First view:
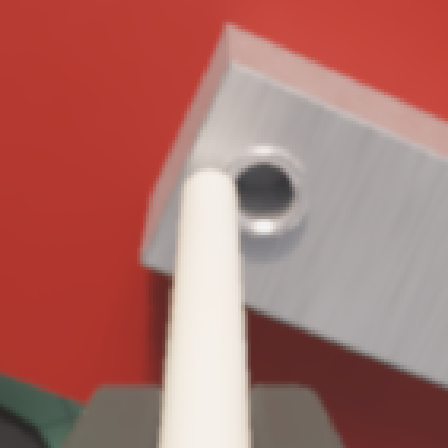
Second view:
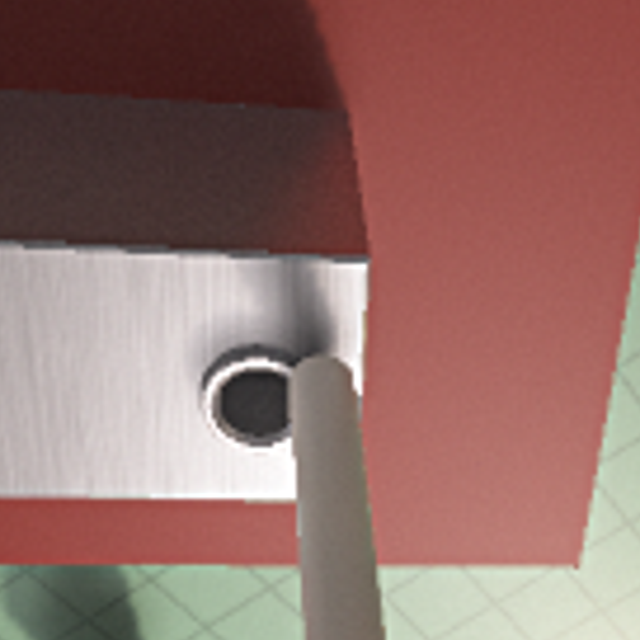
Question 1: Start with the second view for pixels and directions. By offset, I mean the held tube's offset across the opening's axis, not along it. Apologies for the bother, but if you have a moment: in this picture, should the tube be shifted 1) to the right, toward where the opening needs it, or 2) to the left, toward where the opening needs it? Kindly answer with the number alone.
2
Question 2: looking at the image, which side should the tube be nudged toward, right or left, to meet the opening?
left
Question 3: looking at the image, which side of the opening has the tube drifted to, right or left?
right
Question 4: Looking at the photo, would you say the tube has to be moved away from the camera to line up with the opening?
Yes
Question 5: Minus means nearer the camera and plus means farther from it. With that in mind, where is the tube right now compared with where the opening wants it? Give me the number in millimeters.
-3.2 mm
